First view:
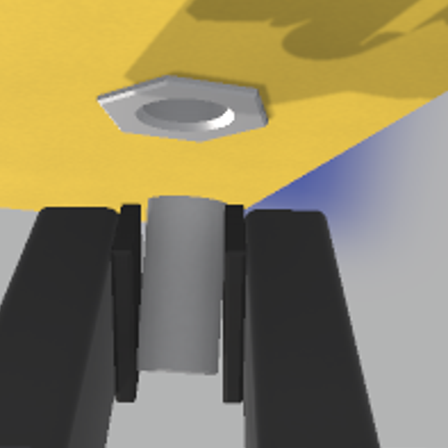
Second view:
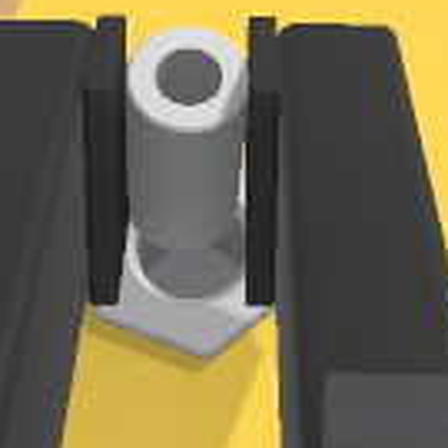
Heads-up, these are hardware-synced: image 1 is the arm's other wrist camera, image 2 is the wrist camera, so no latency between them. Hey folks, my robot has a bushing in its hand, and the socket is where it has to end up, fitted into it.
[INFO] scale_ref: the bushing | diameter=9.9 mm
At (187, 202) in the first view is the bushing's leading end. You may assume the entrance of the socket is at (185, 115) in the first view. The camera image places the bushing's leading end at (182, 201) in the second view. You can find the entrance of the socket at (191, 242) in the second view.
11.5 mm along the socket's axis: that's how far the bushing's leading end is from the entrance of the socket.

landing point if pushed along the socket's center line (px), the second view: (185, 248)
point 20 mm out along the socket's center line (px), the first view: (181, 271)
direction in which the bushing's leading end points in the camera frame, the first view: [0.06, -0.99, 0.15]
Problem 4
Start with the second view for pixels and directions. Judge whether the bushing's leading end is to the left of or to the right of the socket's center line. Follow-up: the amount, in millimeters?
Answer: 1 mm left
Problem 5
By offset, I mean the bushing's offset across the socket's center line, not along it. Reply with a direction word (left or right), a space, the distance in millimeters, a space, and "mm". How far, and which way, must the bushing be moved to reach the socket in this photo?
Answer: right 1 mm
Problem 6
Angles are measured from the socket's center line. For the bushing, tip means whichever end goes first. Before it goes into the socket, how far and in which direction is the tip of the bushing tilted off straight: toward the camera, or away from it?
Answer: 5° toward the camera
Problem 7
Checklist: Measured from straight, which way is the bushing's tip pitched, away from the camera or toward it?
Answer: The tip is pitched 5° toward the camera.
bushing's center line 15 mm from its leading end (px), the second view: (186, 115)
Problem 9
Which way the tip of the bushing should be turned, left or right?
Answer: It should be turned to the right.
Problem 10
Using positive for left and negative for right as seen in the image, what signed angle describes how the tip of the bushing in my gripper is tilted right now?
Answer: 3°
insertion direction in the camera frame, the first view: [0.01, -0.97, 0.23]
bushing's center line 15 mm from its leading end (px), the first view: (180, 324)
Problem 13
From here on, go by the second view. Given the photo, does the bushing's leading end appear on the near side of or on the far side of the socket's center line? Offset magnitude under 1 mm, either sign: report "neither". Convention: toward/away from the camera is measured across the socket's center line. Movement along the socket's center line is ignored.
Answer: neither
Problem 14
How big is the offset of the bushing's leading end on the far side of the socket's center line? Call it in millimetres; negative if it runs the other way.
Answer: 0
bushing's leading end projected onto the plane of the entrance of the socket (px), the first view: (189, 114)
